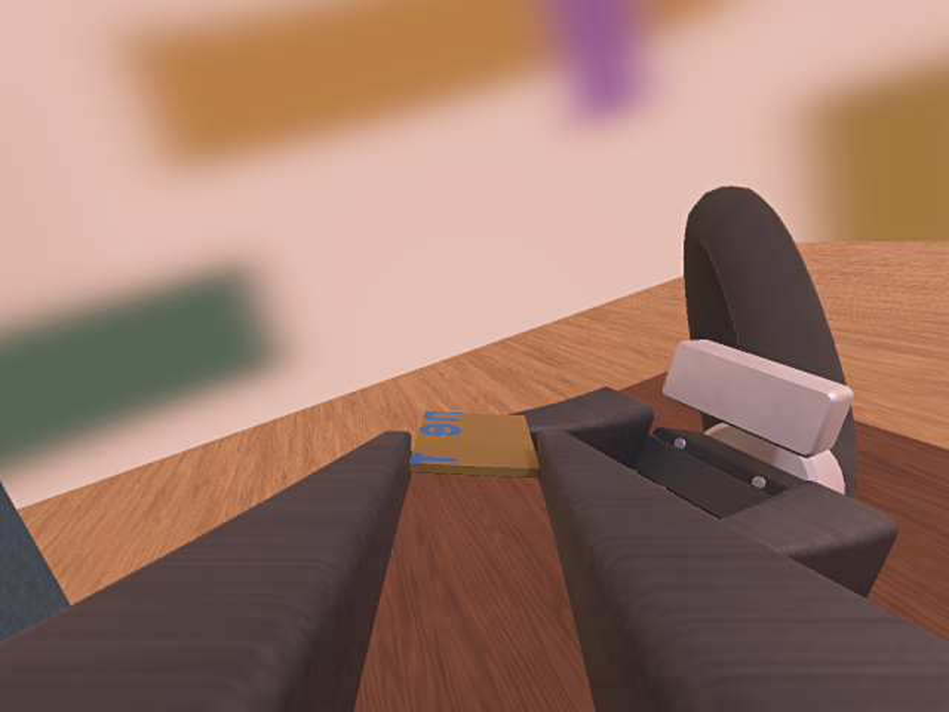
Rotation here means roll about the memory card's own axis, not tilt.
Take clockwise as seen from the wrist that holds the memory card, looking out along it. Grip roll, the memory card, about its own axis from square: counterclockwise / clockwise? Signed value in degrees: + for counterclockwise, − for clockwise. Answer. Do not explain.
-3
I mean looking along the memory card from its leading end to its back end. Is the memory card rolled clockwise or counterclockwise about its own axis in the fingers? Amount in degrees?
counterclockwise, 3°
